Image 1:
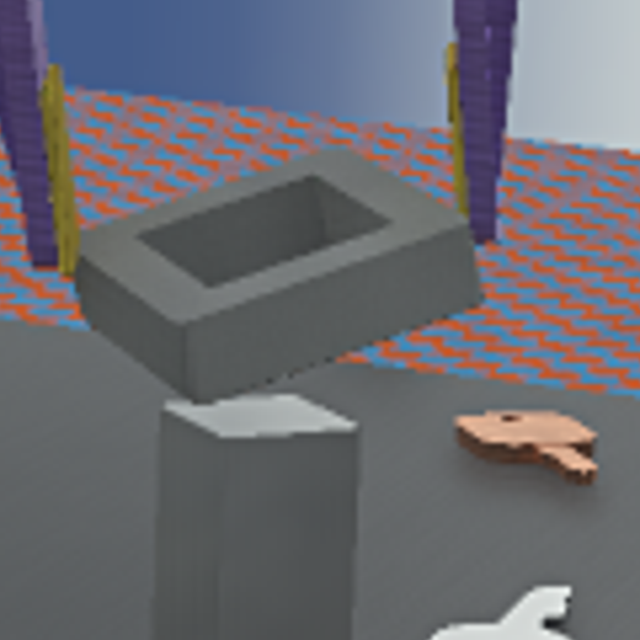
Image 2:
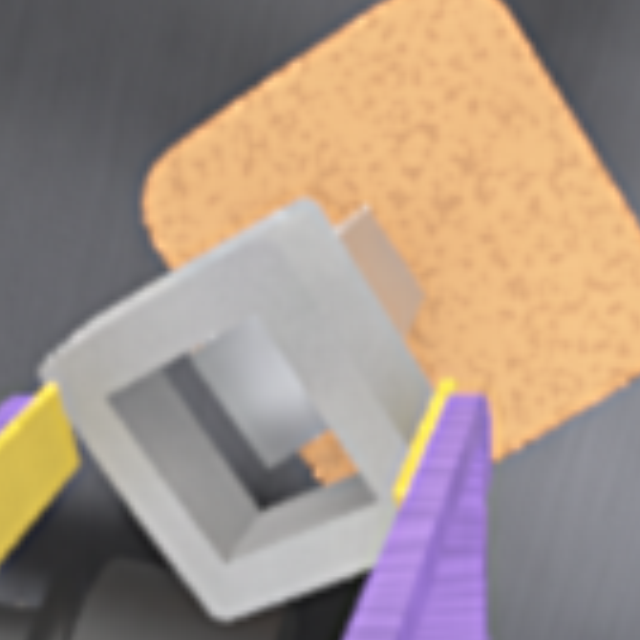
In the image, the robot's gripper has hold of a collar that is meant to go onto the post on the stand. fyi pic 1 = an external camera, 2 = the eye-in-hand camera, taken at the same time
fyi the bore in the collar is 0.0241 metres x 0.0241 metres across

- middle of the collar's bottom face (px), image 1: x=282, y=311
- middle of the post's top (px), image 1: x=260, y=415
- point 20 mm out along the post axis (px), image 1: x=266, y=254
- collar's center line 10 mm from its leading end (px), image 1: x=264, y=235
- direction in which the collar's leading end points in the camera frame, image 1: [0.13, 0.89, 0.43]
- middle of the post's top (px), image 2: x=283, y=376
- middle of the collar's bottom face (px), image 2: x=276, y=400
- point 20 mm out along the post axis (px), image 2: x=246, y=429
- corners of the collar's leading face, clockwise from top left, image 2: x=81, y=326, x=312, y=191, x=492, y=478, x=253, y=570
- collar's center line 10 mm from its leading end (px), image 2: x=240, y=444
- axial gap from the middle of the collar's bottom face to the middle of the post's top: 12.9 mm
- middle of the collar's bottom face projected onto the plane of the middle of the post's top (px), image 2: x=298, y=368
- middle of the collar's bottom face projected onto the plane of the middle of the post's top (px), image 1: x=278, y=415
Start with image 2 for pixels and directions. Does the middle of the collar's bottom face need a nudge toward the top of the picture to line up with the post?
no
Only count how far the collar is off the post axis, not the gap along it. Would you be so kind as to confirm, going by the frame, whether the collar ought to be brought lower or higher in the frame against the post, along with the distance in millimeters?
Lower, 1.0 mm
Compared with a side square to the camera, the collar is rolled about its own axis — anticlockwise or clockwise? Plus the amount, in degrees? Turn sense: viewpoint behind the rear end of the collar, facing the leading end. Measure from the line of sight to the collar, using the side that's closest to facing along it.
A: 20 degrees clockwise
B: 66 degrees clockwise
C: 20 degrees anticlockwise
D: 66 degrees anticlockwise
A
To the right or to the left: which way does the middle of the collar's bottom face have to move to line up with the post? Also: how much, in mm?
2.1 mm left
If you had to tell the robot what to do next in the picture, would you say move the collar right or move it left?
I'd say move it left.
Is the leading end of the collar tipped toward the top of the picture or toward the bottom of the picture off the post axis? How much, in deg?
11 degrees up
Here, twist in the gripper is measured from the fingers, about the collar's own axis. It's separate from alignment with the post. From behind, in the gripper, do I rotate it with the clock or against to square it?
with
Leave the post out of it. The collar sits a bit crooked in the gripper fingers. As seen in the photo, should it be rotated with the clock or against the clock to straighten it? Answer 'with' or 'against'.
with
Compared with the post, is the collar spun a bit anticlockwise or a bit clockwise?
clockwise
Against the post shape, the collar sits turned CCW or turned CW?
CW
